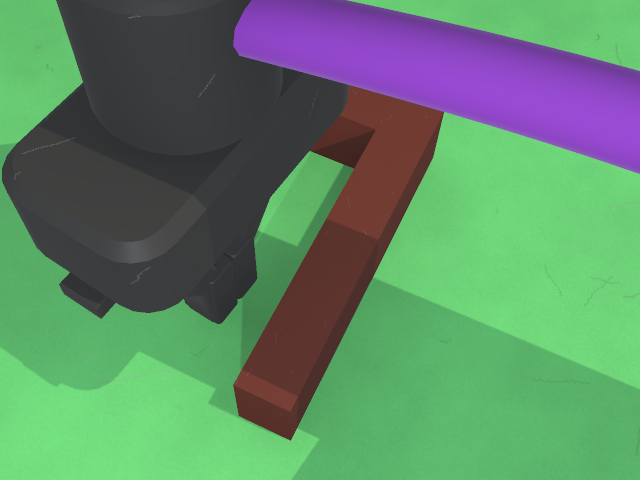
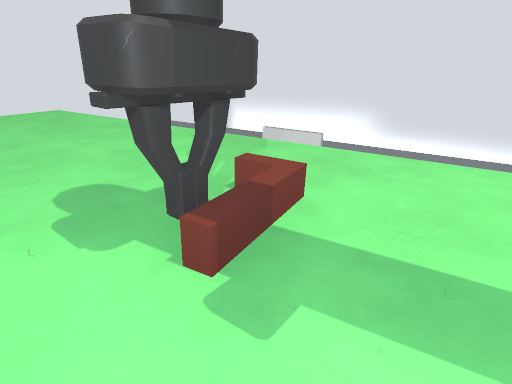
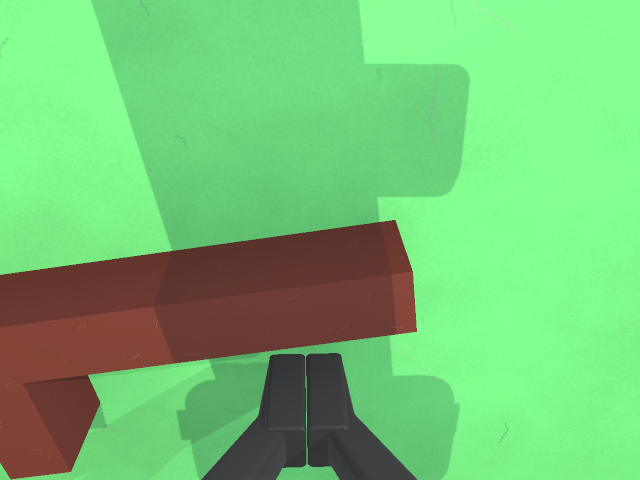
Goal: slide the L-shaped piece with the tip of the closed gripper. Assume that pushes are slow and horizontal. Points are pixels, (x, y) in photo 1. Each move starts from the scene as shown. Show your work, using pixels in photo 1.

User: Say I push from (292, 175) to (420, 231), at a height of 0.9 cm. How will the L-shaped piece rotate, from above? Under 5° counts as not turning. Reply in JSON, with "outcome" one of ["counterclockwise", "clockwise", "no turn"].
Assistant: Center of mass: (345, 221)
Looking along the push, its line passes 1.1 cm left of the center of mass.
Pushing on the left turns it clockwise.
Answer: {"outcome": "clockwise"}

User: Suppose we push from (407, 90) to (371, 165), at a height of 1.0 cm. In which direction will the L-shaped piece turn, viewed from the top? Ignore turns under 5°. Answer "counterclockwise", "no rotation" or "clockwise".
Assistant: Center of mass: (345, 221)
Looking along the push, its line passes 0.1 cm right of the center of mass.
That leaves almost no lever to turn it.
Answer: no rotation

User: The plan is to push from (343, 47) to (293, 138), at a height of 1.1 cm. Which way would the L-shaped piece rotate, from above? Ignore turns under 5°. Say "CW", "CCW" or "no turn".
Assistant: Center of mass: (345, 221)
Looking along the push, its line passes 3.1 cm right of the center of mass.
Pushing on the right turns it counterclockwise.
Answer: CCW
